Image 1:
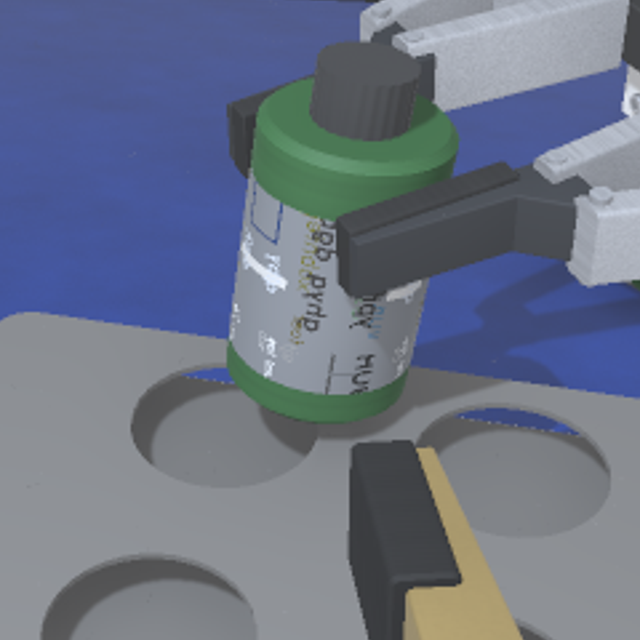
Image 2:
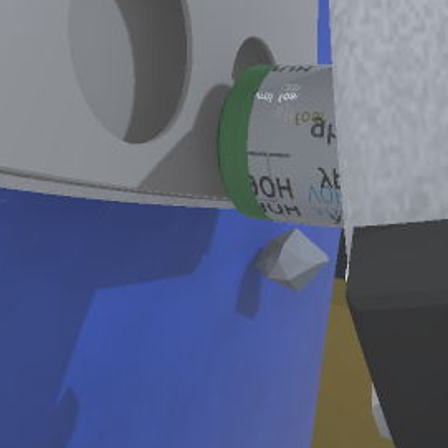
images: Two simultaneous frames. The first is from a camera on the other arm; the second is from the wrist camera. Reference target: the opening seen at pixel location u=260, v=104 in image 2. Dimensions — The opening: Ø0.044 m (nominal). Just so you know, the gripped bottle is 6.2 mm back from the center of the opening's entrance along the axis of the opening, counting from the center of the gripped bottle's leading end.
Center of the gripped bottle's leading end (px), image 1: (314, 373)
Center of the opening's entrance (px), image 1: (224, 422)
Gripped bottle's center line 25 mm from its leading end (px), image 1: (330, 283)
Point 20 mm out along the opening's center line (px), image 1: (224, 355)
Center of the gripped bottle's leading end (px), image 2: (254, 141)
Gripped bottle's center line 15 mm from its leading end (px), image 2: (303, 144)
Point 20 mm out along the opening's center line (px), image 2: (319, 101)
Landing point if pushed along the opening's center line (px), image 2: (234, 142)
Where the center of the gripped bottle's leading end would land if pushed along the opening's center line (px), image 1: (313, 394)
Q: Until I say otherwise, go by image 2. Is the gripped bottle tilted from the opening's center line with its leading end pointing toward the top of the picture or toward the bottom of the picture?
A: Up
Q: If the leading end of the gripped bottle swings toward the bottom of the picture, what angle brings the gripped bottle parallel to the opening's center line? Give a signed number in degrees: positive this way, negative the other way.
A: 4
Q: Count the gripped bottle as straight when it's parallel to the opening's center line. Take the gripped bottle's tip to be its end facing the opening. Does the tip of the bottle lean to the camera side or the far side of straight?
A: It leans to the far side, by 6°.
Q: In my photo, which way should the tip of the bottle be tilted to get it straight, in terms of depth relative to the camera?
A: Toward the camera
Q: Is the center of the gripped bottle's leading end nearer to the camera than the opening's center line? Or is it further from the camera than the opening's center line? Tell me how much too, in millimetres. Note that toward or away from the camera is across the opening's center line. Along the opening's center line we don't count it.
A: 20.7 mm nearer
